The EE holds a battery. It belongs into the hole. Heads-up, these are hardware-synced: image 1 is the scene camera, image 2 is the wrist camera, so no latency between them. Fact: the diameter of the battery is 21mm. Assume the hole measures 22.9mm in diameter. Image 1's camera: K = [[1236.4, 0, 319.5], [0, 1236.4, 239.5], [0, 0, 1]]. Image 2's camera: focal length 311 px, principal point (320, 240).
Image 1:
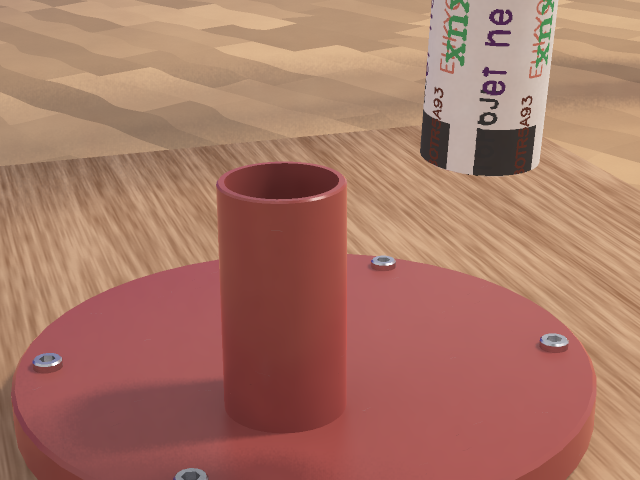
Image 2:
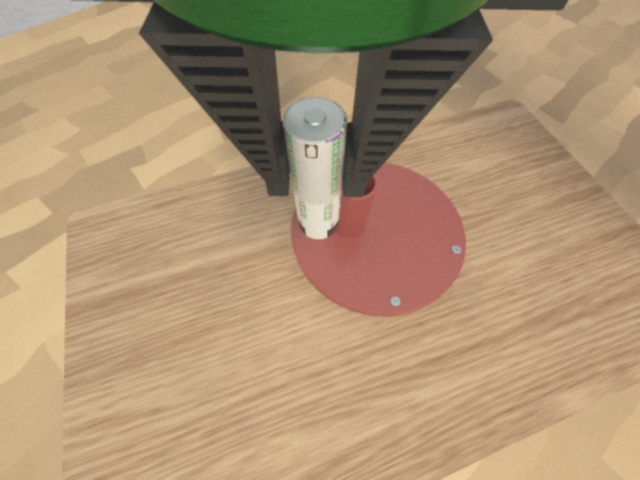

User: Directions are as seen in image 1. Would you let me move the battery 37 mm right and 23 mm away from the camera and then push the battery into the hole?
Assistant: No. That move goes the wrong way. Tilt the battery's top 2.8 degrees left, pivoting on its bottom. Move the battery 37 mm left and 23 mm away from the camera. Then push it straight in.
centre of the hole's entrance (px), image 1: (281, 180)
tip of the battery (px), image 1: (479, 157)
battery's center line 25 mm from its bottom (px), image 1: (492, 17)
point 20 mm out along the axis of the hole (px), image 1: (279, 82)
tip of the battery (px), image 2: (318, 221)
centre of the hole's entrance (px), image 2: (356, 181)
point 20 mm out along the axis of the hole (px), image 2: (361, 159)
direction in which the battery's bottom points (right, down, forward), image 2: [0.01, 0.42, 0.91]
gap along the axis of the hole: 12 mm
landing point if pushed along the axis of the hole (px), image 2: (318, 232)
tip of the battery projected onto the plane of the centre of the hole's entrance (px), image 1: (476, 222)
